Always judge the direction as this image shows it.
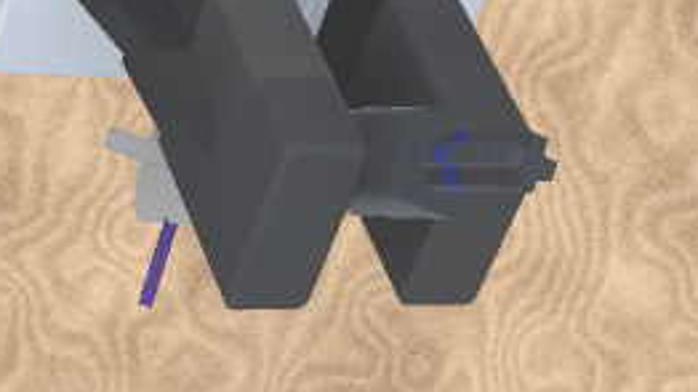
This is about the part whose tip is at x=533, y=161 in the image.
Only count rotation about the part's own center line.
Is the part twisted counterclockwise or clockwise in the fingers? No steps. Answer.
Clockwise
